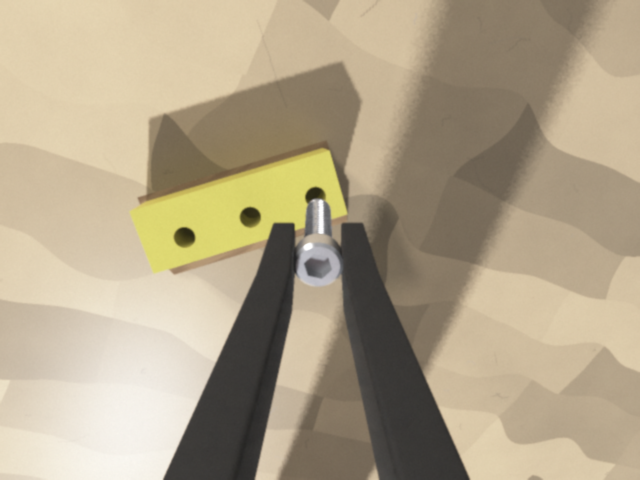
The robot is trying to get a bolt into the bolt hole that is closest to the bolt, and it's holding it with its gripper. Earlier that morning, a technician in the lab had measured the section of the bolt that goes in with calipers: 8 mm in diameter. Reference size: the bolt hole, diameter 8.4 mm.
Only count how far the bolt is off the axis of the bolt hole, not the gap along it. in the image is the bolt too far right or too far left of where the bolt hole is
too far left
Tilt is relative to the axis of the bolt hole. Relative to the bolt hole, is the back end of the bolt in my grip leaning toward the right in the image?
No
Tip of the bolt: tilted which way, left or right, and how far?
5° to the right
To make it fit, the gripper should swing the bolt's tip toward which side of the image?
Left
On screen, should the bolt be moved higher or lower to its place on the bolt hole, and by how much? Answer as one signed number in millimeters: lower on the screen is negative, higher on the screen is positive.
-1 mm
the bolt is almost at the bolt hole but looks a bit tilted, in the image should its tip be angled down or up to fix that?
its tip should be angled down.
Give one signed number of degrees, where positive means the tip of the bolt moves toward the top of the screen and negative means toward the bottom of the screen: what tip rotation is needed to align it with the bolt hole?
-13
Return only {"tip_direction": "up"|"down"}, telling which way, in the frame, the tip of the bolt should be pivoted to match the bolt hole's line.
{"tip_direction": "down"}
